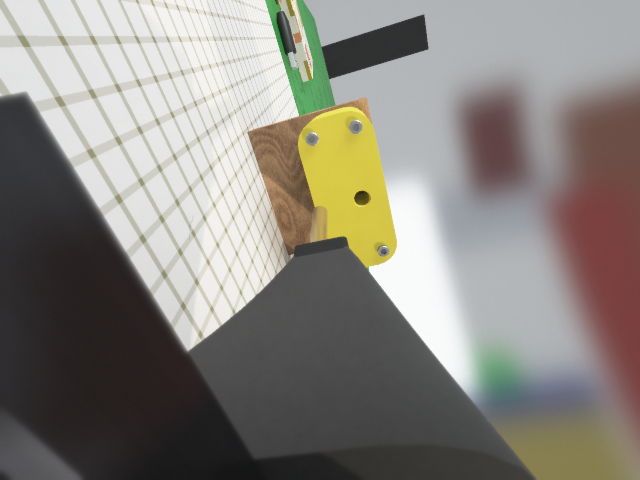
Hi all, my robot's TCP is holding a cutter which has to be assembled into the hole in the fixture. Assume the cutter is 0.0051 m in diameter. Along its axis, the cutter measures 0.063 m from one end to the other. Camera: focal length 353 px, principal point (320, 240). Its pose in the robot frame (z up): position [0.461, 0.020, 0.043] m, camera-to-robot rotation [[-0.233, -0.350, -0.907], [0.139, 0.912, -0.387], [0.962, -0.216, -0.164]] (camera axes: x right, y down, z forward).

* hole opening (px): (361, 198)
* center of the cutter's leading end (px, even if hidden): (320, 212)
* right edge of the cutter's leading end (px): (326, 212)
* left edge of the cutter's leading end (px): (314, 211)
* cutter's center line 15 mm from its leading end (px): (318, 234)
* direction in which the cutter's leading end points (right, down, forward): [0.03, -0.51, 0.86]
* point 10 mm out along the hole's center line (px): (363, 207)
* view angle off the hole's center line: 16°
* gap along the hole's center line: 7.4 mm
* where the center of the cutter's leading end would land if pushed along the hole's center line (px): (321, 205)
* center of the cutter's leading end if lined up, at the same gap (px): (362, 204)
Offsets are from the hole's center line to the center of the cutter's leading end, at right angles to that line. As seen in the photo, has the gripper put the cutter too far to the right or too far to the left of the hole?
It has put it too far to the left.
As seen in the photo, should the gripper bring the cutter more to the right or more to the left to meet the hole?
It should bring it more to the right.
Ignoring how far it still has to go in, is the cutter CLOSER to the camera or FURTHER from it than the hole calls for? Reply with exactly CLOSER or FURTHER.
FURTHER
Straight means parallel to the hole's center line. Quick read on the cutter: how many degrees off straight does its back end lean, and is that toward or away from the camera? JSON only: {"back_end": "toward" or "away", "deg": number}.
{"back_end": "away", "deg": 8}
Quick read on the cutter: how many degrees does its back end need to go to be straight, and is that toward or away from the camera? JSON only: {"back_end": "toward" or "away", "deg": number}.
{"back_end": "toward", "deg": 8}
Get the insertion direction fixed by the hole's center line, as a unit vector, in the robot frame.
[-0.71, -0.70, 0.00]
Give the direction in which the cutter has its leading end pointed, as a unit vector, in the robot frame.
[-0.61, -0.79, 0.00]
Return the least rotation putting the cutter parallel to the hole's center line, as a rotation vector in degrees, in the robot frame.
[0, 0, -8]
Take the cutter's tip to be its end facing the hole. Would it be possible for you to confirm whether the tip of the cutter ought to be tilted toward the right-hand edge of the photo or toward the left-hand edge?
It ought to be tilted toward the right-hand edge.
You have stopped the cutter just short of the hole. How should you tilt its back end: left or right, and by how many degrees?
Left, 3°
